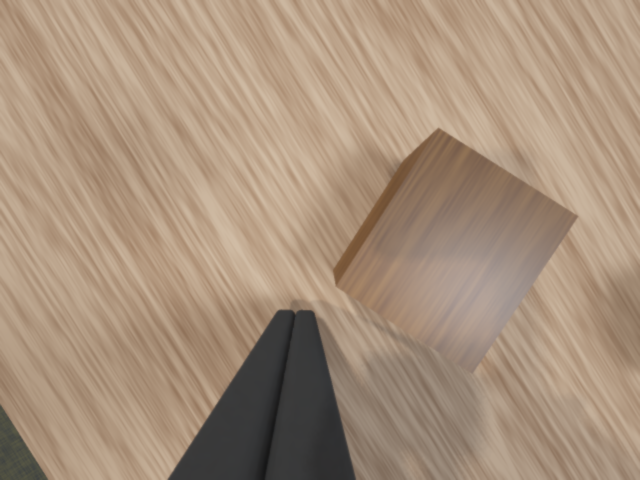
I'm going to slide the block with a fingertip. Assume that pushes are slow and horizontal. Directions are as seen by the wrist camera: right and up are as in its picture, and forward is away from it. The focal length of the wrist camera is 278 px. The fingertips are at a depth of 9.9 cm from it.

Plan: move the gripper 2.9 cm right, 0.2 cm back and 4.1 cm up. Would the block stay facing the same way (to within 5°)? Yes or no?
No
